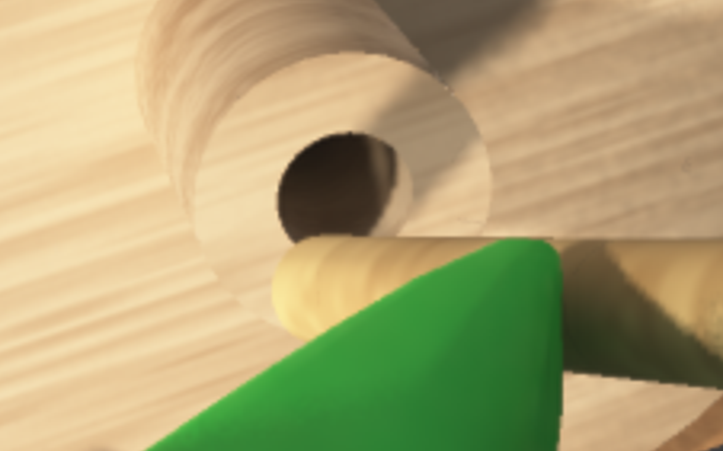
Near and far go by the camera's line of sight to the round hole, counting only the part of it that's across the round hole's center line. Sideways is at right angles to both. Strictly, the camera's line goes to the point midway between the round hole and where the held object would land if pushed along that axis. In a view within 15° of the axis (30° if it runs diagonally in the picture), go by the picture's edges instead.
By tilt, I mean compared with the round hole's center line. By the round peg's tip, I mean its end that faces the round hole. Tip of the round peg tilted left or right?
Left
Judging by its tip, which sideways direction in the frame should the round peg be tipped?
Right
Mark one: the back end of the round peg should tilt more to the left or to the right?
left
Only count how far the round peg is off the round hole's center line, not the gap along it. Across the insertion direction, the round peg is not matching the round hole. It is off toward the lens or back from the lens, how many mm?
Back from the lens, 1.4 mm.
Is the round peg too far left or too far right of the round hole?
left
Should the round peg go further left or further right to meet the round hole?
right
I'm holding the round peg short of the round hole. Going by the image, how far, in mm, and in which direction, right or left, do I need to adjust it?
4.6 mm, right
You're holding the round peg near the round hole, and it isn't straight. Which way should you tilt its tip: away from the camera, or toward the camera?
toward
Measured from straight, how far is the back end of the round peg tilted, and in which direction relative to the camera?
11.4°, toward the camera
